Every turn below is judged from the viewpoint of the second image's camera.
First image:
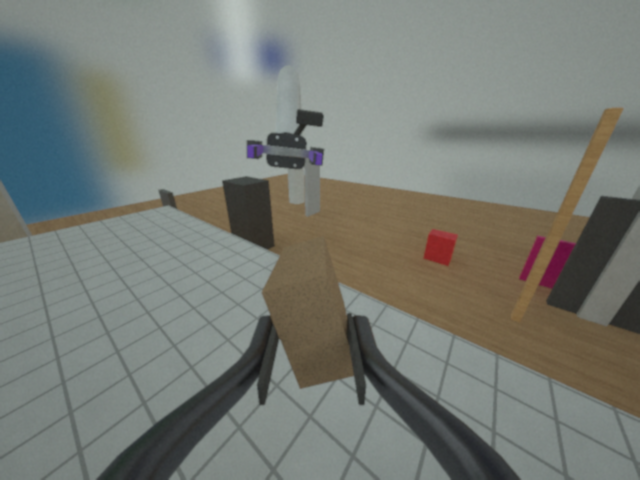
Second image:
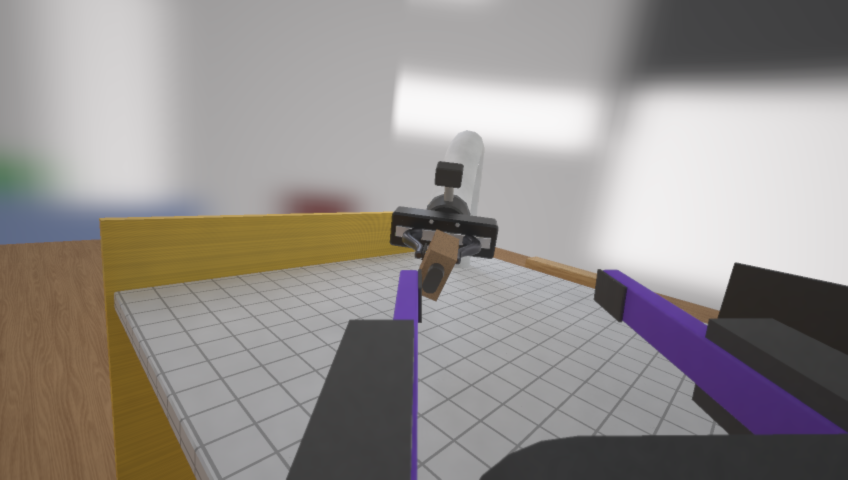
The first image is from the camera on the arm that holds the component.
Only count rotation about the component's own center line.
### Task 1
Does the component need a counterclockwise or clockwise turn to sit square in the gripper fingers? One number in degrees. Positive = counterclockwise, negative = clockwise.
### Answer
+17
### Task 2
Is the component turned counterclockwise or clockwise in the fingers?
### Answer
Clockwise
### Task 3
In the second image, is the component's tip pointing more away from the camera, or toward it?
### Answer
Toward
